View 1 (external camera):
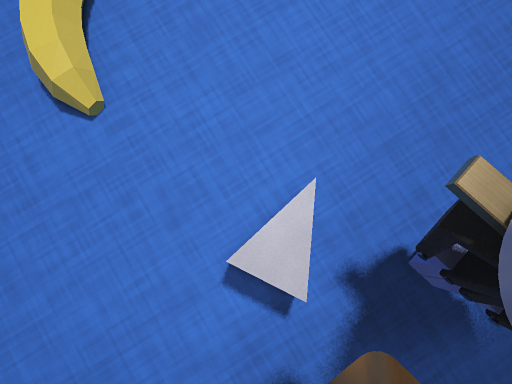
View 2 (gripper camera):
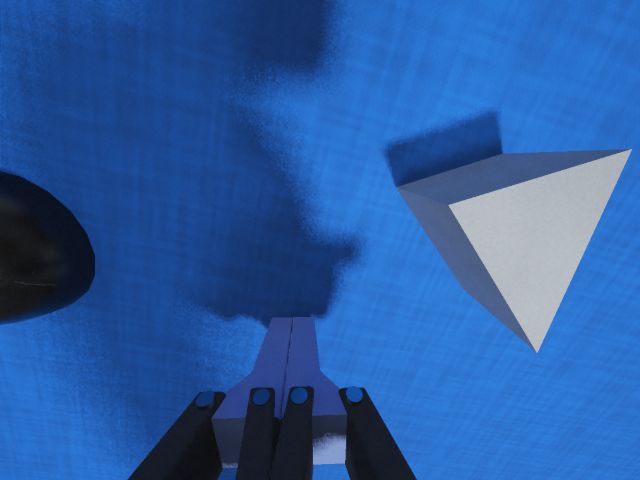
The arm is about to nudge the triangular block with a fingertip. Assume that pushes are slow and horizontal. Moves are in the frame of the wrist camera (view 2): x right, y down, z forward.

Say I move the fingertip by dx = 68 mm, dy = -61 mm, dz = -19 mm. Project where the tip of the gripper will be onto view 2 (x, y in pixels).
(476, 191)

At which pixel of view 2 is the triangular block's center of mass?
(485, 227)

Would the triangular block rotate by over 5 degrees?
Yes

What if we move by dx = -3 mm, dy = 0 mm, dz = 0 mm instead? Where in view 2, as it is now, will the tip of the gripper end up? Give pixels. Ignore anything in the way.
(286, 335)

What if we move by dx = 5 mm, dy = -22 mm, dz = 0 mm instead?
(304, 287)
